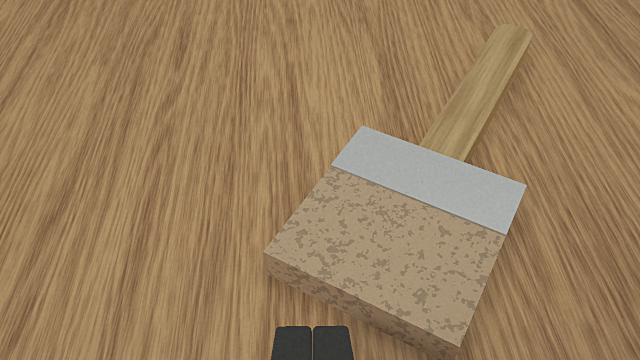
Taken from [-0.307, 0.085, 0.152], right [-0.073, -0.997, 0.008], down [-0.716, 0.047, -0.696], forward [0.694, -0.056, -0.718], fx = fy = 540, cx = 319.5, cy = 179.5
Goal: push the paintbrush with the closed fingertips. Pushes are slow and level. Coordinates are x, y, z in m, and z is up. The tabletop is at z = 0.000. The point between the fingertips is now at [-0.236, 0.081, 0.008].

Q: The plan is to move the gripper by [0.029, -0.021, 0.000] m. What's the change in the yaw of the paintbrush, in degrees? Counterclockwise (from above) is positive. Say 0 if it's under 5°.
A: 0
